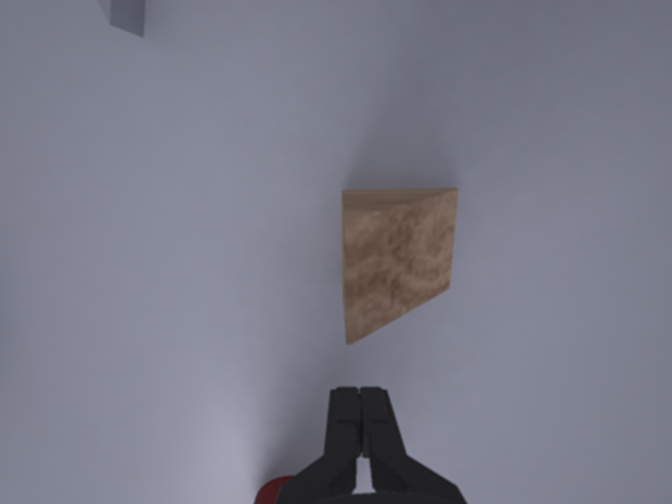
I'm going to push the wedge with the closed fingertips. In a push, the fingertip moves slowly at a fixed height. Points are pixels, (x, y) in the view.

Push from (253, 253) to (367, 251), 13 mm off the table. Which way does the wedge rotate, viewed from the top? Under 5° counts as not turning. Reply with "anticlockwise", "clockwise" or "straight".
straight
